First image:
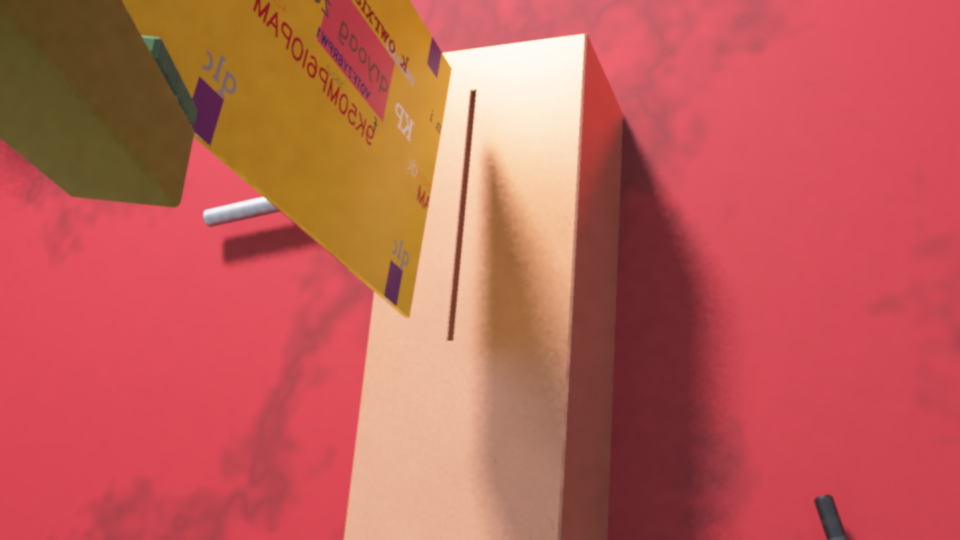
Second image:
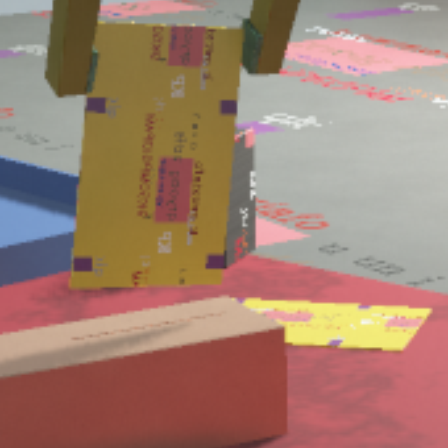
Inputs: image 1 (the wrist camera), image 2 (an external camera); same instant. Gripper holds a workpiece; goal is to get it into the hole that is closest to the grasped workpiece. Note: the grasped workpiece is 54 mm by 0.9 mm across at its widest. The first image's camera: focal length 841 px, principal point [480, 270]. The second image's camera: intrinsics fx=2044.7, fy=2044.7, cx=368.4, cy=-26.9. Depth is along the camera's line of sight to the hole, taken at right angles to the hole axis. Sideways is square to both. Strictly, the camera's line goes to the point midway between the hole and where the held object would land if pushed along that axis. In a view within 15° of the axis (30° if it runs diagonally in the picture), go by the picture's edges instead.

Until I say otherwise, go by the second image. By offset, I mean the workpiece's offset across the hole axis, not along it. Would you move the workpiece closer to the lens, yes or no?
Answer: Yes
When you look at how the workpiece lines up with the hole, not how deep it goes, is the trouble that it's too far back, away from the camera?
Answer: Yes
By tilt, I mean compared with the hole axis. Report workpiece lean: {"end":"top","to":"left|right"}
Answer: {"end":"top","to":"right"}
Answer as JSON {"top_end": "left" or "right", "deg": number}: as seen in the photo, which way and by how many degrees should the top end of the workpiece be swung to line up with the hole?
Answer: {"top_end": "left", "deg": 6}
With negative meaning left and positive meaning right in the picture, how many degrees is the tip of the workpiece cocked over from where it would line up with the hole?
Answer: -6°
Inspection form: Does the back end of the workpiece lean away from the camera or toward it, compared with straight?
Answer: The back end leans 3° away from the camera.
